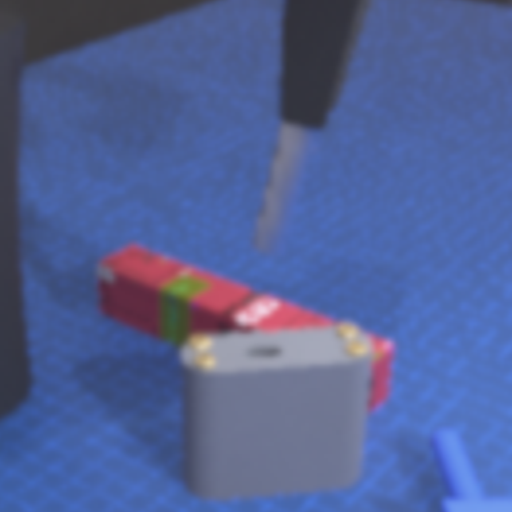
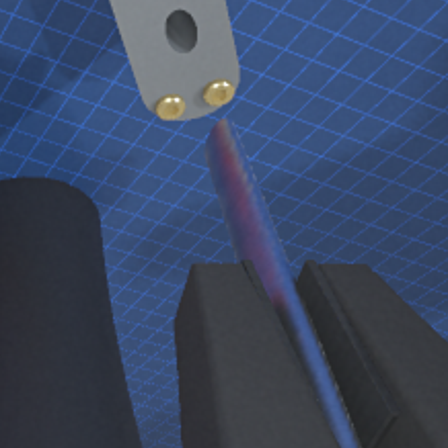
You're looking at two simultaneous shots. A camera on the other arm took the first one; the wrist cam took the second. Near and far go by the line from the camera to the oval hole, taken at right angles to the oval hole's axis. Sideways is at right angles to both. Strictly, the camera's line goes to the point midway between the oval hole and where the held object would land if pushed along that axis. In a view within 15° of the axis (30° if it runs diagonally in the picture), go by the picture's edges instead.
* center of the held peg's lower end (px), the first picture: (267, 249)
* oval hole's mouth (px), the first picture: (262, 351)
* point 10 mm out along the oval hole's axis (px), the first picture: (264, 319)
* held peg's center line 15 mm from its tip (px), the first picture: (281, 195)
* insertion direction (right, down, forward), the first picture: [0.01, 0.85, 0.52]
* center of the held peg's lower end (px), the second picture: (220, 142)
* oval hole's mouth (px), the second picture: (181, 32)
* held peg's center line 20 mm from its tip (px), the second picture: (246, 218)
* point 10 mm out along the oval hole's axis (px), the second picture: (191, 64)
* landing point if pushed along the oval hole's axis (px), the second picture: (184, 30)
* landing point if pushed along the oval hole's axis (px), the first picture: (263, 353)
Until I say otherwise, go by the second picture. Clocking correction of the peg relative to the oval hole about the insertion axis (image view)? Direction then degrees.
CCW 25.4 deg
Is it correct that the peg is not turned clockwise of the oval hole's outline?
No
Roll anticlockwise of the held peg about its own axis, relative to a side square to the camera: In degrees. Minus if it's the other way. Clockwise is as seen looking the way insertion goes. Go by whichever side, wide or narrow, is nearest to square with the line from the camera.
-28.8
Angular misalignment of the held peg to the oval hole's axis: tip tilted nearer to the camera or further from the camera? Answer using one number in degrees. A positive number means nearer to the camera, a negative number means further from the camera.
-11.9
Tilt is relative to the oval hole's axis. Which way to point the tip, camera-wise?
Toward the camera.
